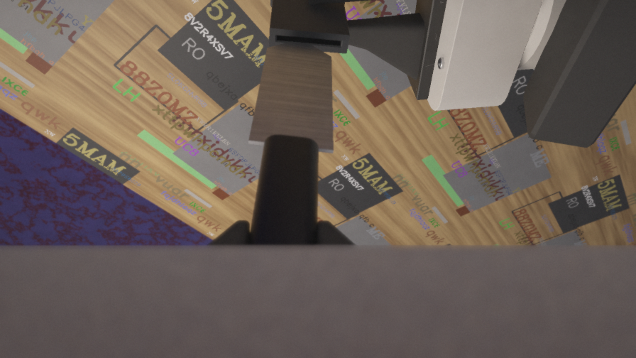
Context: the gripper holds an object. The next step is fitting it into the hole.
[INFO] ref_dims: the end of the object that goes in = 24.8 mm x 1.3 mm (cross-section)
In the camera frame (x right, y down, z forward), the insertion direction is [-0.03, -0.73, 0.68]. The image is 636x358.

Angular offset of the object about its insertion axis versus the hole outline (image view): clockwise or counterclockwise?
clockwise
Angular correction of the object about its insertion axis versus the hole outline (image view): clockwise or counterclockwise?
counterclockwise
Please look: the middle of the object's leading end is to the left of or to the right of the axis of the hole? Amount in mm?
Left, 3.5 mm
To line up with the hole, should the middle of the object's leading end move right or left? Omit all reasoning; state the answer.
Right
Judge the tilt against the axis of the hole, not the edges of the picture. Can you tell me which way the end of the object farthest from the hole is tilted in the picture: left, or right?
Left
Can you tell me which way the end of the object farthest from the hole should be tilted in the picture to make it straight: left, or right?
Right
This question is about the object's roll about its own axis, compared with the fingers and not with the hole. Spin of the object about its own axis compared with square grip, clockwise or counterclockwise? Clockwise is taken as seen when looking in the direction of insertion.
Clockwise
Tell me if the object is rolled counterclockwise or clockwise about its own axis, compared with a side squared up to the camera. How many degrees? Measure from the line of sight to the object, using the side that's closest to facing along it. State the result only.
Clockwise, 1.7°
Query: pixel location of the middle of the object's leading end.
(300, 43)
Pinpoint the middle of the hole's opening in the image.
(309, 41)
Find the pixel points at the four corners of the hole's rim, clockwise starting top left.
(276, 35), (341, 41), (340, 46), (276, 40)
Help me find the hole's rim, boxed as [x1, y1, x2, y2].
[276, 35, 341, 46]
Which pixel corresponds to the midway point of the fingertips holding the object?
(283, 230)
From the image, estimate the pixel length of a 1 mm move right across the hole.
2.5
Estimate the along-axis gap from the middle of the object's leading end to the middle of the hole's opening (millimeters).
0.3 mm
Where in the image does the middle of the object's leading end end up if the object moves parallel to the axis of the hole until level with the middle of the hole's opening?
(300, 43)
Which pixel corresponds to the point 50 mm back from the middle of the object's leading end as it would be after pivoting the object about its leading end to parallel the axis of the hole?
(300, 123)
